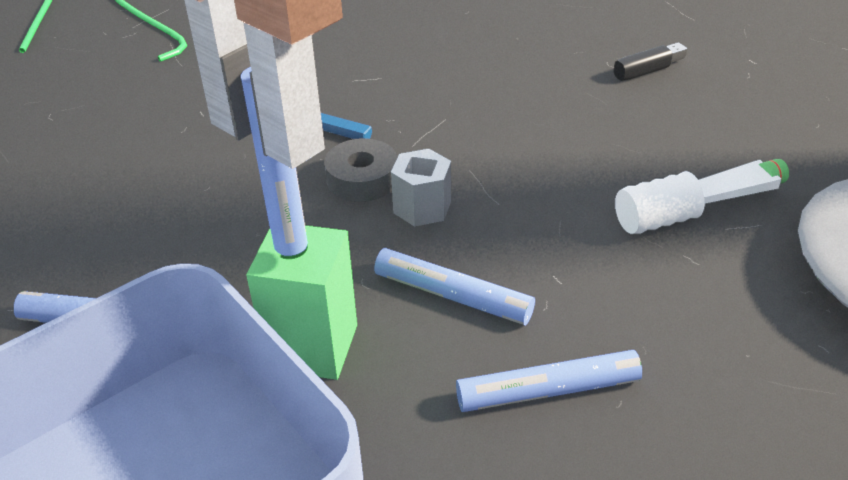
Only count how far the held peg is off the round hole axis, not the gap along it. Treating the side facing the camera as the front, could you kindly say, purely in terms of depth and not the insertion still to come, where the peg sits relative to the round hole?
In front of it
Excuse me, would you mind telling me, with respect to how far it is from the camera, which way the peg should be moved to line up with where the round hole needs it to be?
Farther from the camera
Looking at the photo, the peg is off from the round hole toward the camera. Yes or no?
Yes
